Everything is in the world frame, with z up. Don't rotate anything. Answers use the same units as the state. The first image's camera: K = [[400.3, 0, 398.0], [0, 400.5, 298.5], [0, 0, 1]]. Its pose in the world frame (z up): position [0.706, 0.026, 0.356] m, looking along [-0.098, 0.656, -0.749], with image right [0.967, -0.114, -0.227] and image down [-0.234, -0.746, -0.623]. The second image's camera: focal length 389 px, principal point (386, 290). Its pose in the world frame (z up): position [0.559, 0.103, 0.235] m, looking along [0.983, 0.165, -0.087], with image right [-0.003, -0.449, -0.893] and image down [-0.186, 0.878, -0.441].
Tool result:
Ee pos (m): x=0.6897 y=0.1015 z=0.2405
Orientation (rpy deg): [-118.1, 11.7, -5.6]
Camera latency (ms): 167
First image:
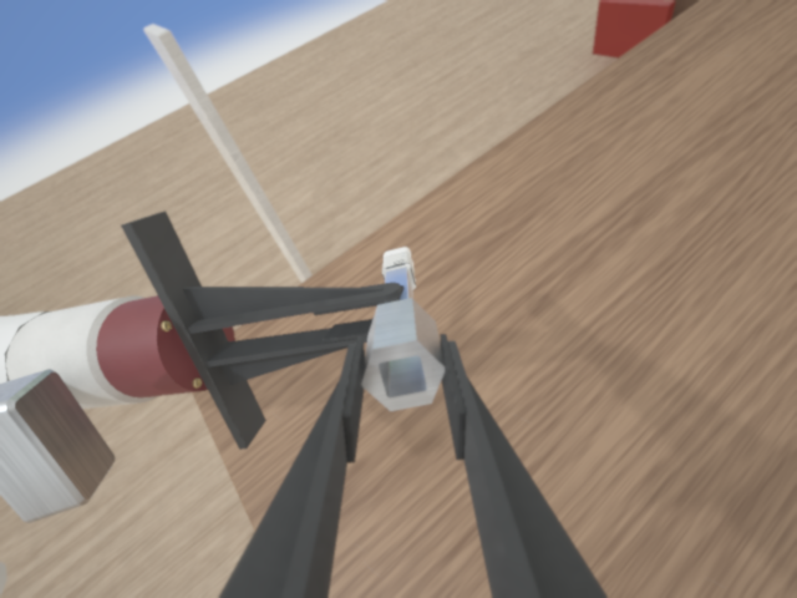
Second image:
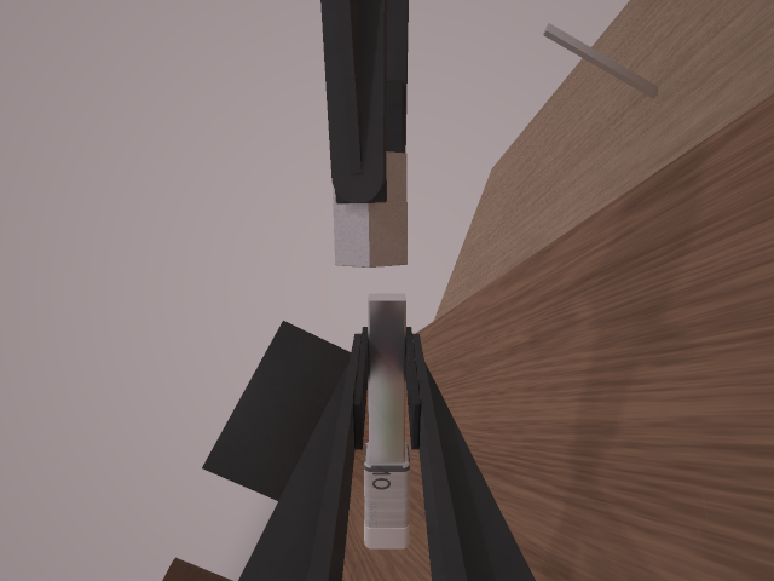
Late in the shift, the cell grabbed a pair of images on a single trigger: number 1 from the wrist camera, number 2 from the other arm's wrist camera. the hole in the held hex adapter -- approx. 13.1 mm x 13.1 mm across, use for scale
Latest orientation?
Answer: [-118.1, 11.7, -5.6]

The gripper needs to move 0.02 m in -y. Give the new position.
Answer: x=0.6897 y=0.0815 z=0.2405
